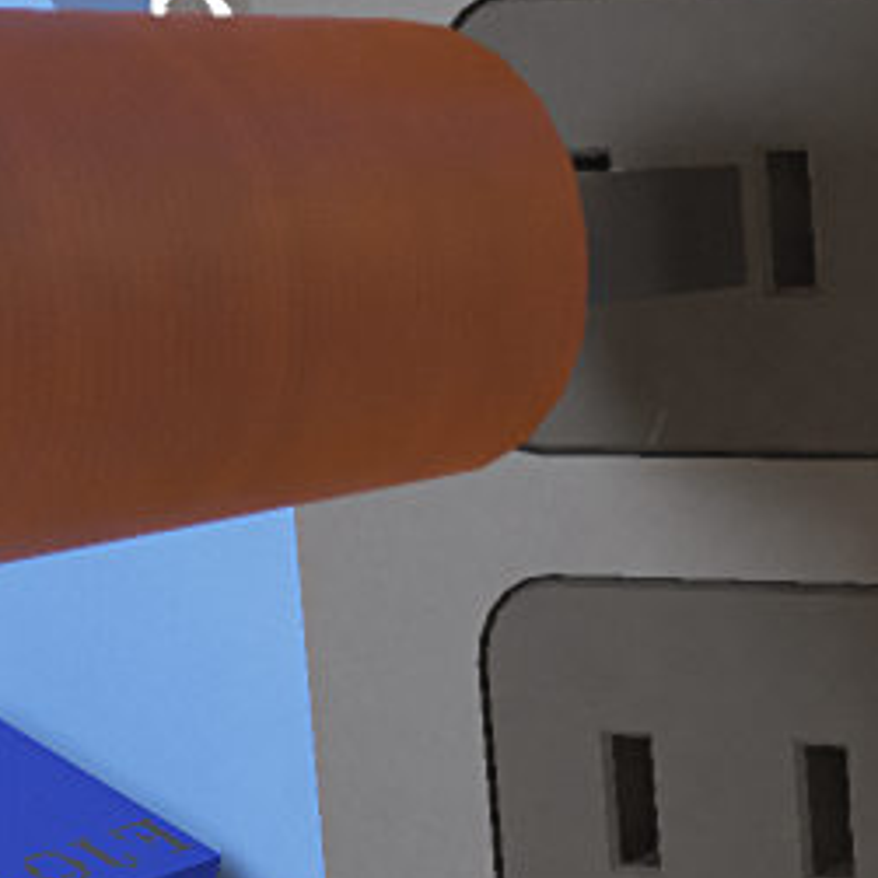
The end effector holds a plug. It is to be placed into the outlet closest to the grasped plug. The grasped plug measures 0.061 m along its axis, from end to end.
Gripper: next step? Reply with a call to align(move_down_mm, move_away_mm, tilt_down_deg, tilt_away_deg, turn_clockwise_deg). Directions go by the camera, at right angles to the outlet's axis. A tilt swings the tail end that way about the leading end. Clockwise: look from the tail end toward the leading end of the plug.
align(0.0, -0.2, 0, 0, 0)
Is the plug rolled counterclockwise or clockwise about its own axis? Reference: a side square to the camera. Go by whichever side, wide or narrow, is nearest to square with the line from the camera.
clockwise
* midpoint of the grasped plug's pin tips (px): (634, 226)
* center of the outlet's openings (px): (686, 222)
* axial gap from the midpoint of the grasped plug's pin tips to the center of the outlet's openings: 3.7 mm
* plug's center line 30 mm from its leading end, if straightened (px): (111, 271)
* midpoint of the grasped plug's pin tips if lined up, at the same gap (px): (638, 226)
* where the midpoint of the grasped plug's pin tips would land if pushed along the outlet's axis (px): (682, 222)
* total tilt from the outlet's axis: 0°
